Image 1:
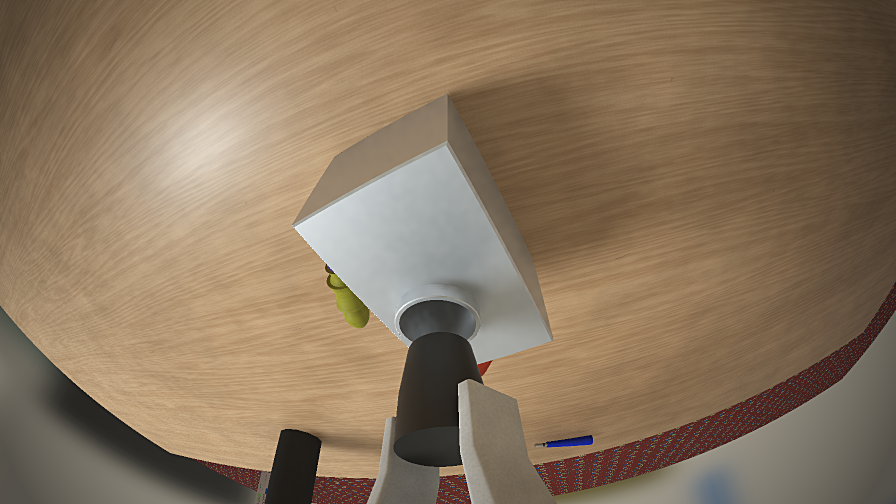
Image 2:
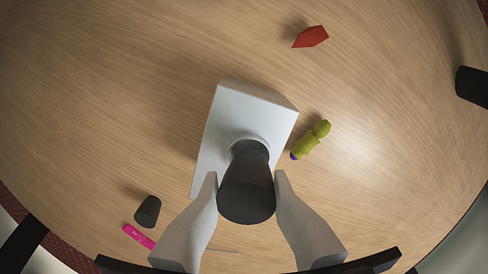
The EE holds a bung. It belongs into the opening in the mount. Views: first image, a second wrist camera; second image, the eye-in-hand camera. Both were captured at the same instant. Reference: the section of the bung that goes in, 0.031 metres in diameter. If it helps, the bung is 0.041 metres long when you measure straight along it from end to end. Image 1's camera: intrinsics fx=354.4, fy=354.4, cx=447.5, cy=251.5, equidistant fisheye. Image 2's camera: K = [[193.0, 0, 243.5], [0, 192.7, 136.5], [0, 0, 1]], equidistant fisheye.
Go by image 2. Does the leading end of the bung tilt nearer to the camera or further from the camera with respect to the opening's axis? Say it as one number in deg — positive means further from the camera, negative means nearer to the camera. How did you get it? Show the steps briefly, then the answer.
If it were straight, the bung would be seen about 32° from end-on
It's seen about 33° from end-on
Its rear end leans 33 - 32 = 1° further from the camera, so its leading end points nearer to the camera
Answer: -1
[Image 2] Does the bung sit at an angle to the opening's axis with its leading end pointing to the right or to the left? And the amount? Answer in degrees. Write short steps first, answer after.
Leading end at (250, 164)
30 mm back along its center line: (246, 192)
If it were straight, that would be at (251, 191)
The difference has a component of 5.0 px to the left
At about 1.74 px/mm, that's 5.0 / 1.74 = 2.9 mm
Its rear end leans asin(2.9 / 30) = 6° that way, so its leading end points to the right
Answer: 6 degrees right
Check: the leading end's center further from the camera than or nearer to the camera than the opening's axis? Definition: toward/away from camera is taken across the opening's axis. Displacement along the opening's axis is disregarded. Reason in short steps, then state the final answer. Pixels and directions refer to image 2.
Image 2: leading end at (250, 164), opening at (249, 158)
Image 1: leading end at (440, 353), opening at (437, 326)
Let g be the gap along the axis, d the offset away from image 2's camera, and s the offset to the right in image 2
s ≈ 0.5 mm
In image 2 it looks 4.6 mm out along the axis: 0.5 g + 0.86 d = 4.6
In image 1 it looks 10.9 mm out along the axis: 0.78 g - 0.39 d + 0.5 s = 10.9
Solving: g = 12.7 mm, d = -2.0 mm
Answer: nearer
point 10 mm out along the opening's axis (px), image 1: (437, 345)
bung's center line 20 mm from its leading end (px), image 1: (442, 396)
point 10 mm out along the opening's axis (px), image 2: (249, 164)
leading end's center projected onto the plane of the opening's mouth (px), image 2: (249, 155)
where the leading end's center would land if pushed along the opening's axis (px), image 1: (440, 328)
